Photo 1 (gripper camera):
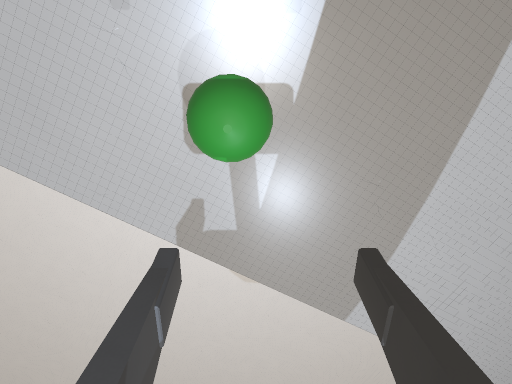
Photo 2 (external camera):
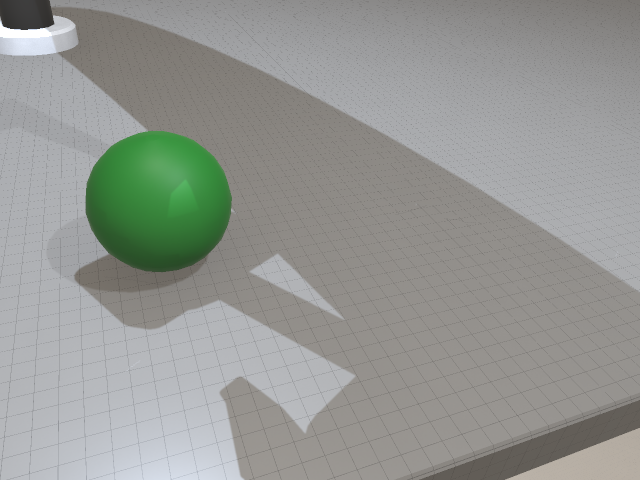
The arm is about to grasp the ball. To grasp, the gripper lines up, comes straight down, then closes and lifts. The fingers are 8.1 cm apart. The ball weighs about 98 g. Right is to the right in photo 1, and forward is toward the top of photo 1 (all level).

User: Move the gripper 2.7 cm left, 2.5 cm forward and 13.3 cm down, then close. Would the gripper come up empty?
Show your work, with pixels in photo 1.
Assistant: Open fingertips: (174, 139) and (277, 140)
Their height above the table: 4.1 cm
Way in: clear.
The fingers overlap it by 2.6 cm from their tips.
Width at the pads: 6.3 cm
Once gripped, the pads press on it about 20° from head-on.
Weight: about 98 g
Center of mass: (230, 119), 1.5 cm horizontally from the middle of where it's gripped
The pads can hold that.
Answer: No
